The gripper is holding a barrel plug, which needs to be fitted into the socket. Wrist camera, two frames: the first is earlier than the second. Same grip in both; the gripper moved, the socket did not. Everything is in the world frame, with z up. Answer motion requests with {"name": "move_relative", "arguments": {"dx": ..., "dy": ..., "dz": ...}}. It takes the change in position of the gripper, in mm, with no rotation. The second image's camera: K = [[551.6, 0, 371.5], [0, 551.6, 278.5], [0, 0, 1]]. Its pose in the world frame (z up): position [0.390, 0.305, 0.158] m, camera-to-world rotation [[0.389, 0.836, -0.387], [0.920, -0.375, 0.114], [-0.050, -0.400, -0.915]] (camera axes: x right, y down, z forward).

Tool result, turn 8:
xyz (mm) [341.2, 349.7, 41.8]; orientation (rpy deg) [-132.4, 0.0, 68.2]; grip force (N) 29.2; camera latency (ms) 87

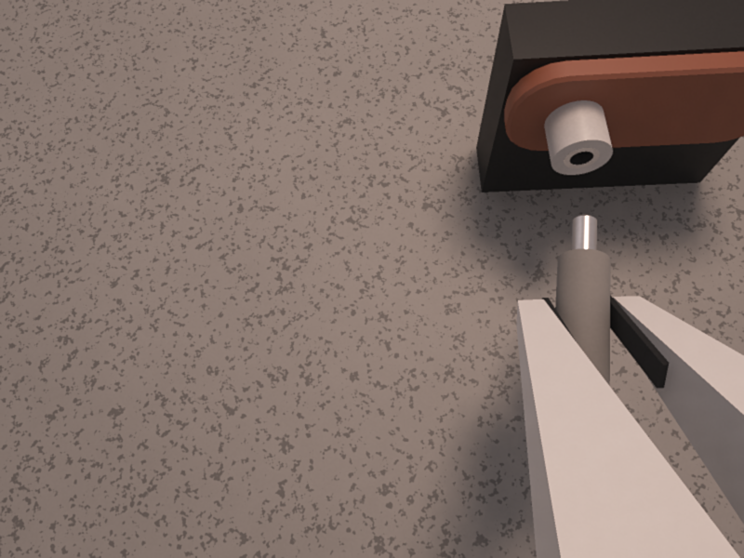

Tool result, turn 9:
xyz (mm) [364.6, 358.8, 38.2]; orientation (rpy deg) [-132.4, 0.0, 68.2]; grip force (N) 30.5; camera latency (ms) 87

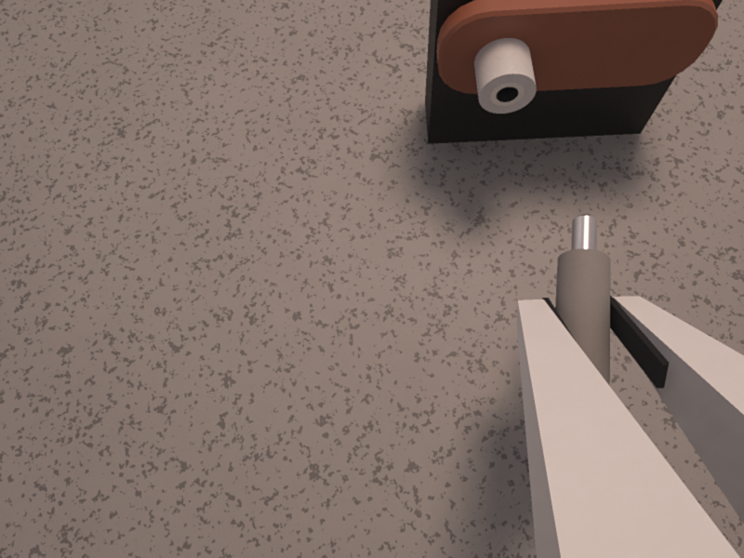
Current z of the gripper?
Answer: 38.2 mm

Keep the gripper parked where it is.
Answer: {"name": "move_relative", "arguments": {"dx": 0.0, "dy": 0.0, "dz": 0.0}}
